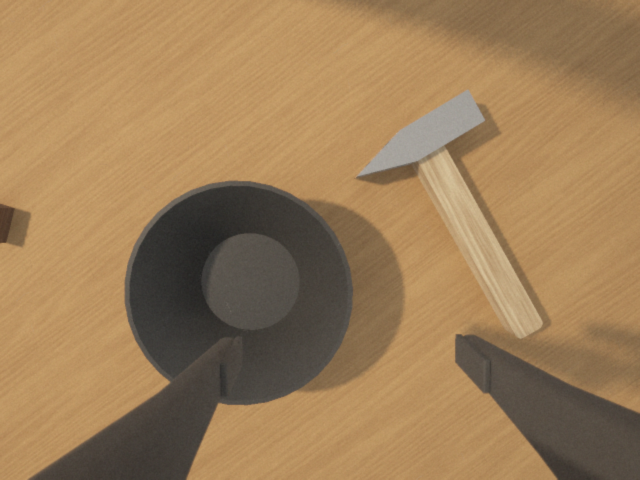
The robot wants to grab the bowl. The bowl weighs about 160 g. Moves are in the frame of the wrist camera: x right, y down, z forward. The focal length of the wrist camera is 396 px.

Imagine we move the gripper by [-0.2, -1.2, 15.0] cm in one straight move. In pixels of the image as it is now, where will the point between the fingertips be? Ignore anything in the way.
[332, 280]

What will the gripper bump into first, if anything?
Nothing

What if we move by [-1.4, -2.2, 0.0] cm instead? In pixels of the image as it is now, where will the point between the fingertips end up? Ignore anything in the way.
[314, 292]

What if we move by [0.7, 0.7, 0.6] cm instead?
[365, 362]

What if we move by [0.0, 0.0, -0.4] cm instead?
[348, 352]

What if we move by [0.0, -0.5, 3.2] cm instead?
[344, 321]
